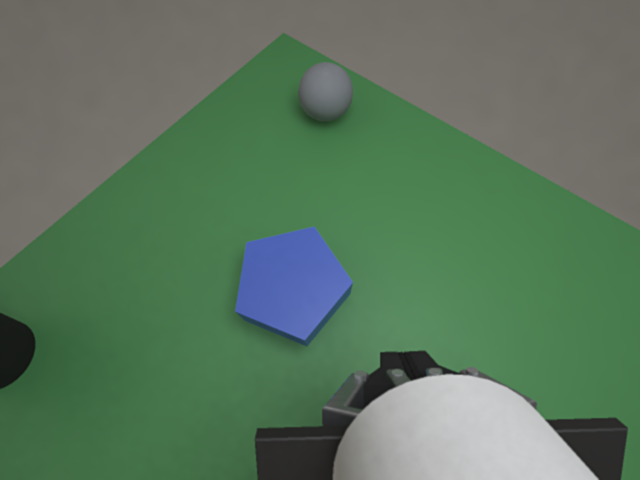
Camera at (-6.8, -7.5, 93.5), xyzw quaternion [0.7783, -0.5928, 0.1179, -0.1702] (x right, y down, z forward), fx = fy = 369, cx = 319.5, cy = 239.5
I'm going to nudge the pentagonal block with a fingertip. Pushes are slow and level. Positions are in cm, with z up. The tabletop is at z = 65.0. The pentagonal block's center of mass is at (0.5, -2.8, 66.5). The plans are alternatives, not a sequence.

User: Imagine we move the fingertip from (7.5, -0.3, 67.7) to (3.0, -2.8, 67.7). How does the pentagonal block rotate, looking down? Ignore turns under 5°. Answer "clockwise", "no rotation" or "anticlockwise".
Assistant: clockwise

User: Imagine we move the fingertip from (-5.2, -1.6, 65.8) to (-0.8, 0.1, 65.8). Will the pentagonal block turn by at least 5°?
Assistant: Yes
